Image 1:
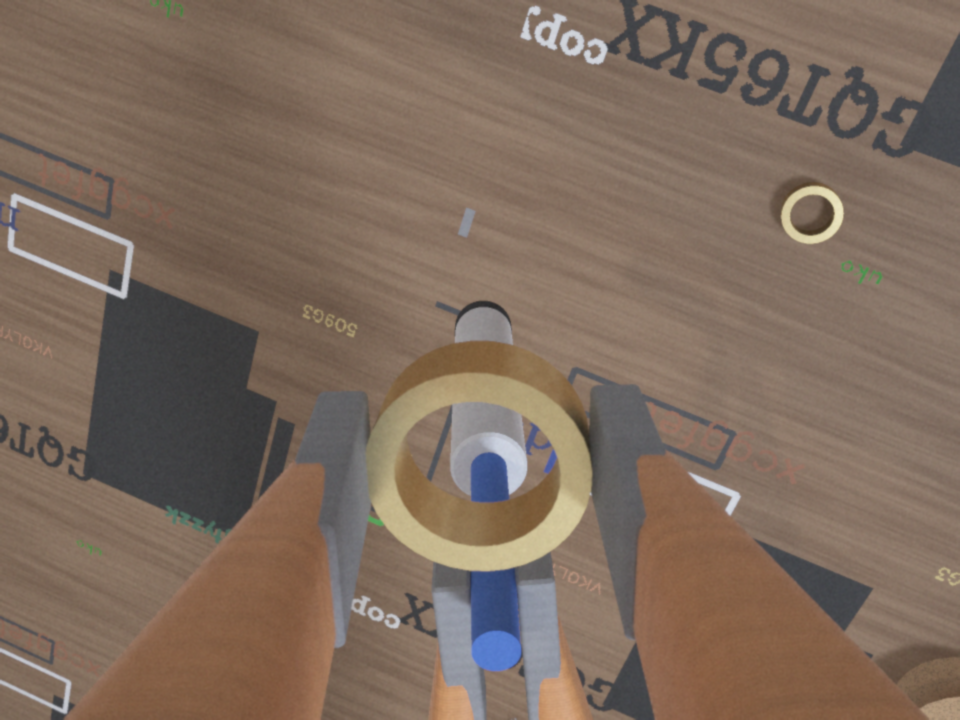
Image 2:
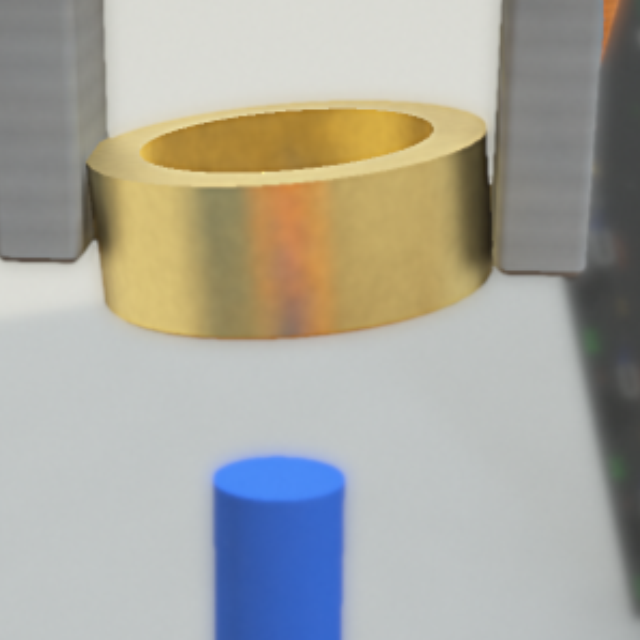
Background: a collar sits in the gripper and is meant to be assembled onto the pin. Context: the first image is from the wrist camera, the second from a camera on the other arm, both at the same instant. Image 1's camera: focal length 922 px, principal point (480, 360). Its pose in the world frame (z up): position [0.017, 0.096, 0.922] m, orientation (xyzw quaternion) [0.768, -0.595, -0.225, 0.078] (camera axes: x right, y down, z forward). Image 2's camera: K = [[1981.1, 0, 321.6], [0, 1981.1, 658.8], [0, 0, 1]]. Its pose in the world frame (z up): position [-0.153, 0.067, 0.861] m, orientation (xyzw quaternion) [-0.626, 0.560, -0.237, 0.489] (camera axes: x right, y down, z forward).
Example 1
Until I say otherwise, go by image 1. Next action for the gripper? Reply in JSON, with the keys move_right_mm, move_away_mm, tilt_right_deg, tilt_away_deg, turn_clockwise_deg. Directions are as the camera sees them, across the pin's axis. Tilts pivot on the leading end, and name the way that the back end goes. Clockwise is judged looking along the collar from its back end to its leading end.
{"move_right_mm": 0.6, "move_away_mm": 32.0, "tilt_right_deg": 5, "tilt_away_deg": -1, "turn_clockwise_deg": 0}

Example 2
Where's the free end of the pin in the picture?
(496, 651)

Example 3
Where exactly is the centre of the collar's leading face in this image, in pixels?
(483, 436)

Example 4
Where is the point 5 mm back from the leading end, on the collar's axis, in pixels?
(479, 458)

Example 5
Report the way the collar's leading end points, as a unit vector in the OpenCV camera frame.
[0.08, -0.40, 0.91]

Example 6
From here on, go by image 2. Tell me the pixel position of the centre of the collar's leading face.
(298, 283)

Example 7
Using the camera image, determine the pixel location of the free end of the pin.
(279, 476)

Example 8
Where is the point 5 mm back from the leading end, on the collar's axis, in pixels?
(291, 204)

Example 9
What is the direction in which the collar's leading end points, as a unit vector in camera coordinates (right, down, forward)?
[0.08, 0.90, 0.44]

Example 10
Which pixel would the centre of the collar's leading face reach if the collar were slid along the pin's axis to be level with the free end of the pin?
(298, 303)

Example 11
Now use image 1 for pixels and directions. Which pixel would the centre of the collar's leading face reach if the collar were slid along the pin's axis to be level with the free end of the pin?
(483, 431)

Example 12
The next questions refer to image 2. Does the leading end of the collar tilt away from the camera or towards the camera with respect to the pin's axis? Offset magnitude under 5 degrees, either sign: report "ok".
ok
